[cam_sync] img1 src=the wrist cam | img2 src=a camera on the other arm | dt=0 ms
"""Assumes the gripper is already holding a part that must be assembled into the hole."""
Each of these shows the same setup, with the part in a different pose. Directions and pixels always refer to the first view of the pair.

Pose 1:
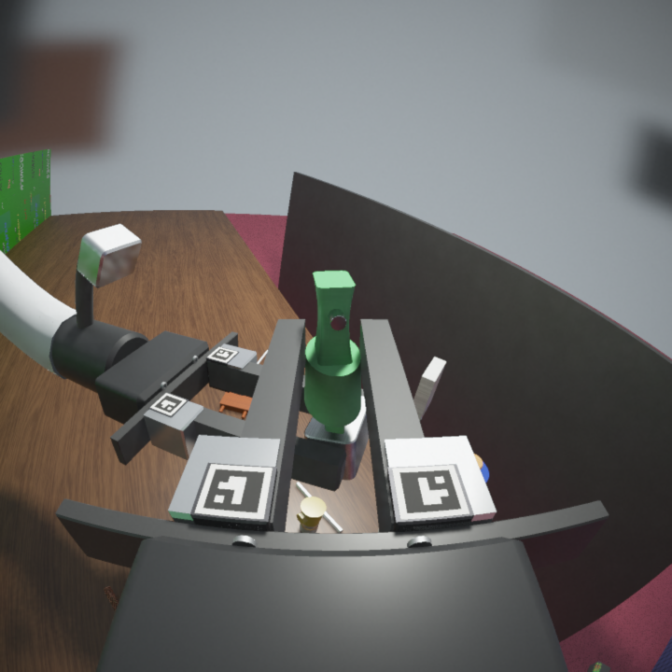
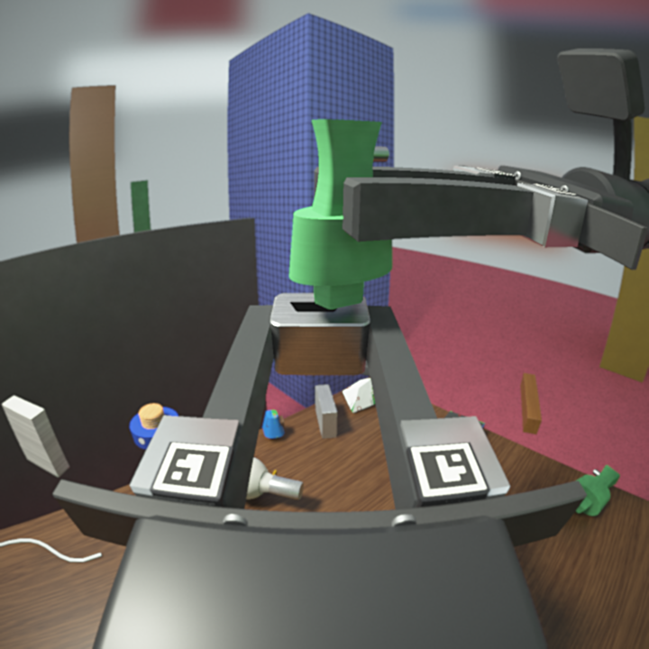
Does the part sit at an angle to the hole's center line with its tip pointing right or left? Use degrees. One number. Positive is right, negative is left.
-2
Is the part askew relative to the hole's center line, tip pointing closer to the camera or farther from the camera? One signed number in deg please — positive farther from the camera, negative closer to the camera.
1
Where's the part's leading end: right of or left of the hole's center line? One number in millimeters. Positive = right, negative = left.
-4.4
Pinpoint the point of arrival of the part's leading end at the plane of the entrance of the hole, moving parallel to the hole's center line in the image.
[332, 425]

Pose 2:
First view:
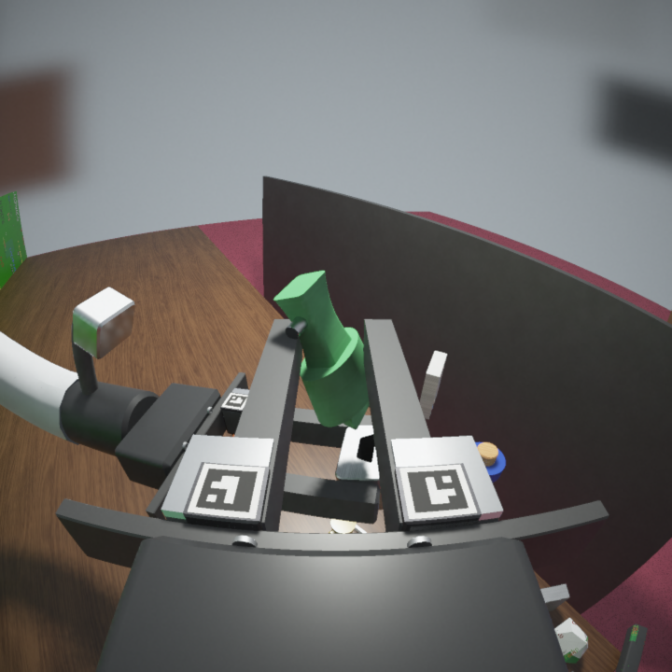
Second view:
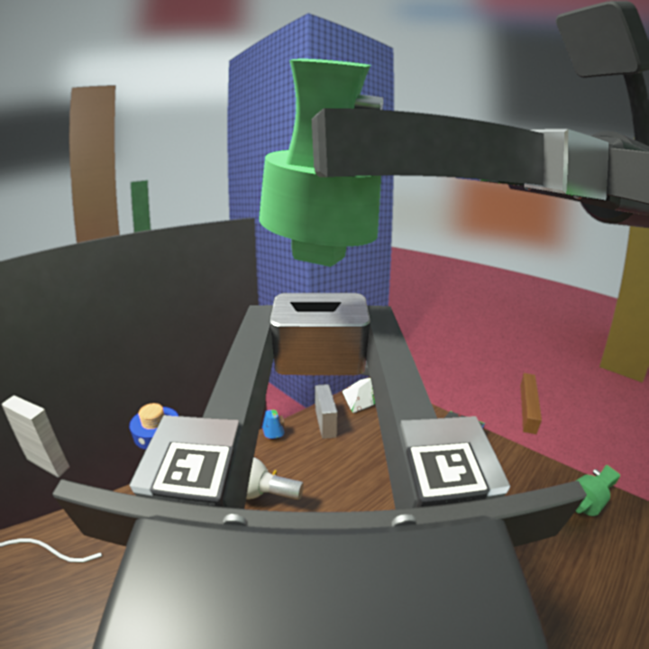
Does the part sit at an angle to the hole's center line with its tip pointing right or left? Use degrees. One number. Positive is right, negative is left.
12
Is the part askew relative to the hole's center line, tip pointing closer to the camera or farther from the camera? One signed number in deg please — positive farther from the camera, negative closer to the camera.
1
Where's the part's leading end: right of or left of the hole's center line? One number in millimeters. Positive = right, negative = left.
-2.2
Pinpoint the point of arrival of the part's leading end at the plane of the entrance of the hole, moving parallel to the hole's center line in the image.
[362, 447]
